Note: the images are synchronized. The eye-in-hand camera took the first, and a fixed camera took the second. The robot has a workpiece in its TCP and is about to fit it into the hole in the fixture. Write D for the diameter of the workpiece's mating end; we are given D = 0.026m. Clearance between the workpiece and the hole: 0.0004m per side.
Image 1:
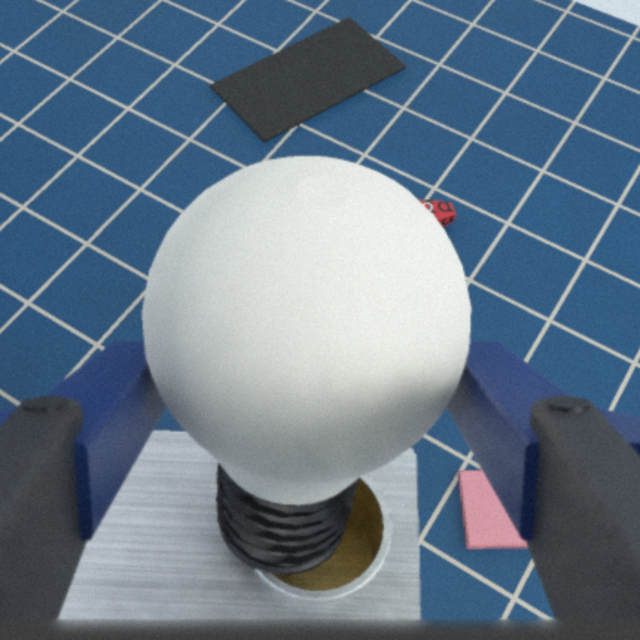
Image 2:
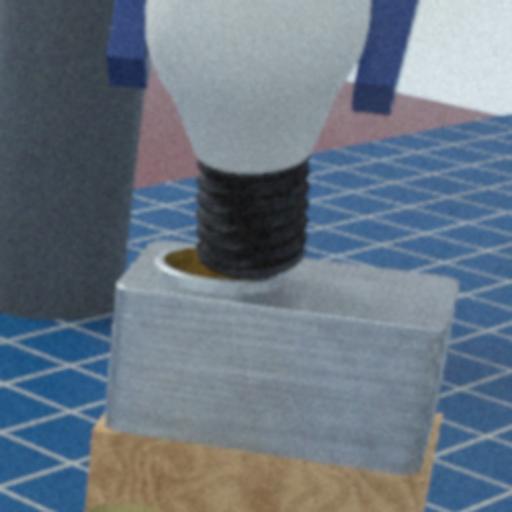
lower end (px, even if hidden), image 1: [281, 518]
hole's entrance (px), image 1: [316, 523]
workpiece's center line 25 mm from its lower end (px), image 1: [291, 443]
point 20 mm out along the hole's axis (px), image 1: [319, 487]
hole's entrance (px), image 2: [220, 263]
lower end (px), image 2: [251, 255]
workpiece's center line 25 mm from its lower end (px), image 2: [253, 152]
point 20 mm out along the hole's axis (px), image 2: [230, 176]
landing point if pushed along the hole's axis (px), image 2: [249, 266]
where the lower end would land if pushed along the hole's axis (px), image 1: [281, 522]
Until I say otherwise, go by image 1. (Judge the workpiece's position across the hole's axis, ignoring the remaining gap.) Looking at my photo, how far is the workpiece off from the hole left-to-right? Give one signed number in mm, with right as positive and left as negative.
-7.0 mm
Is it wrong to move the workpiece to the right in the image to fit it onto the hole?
No
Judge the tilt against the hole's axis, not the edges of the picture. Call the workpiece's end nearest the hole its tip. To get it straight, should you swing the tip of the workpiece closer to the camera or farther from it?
farther
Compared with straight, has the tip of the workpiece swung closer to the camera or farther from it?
closer
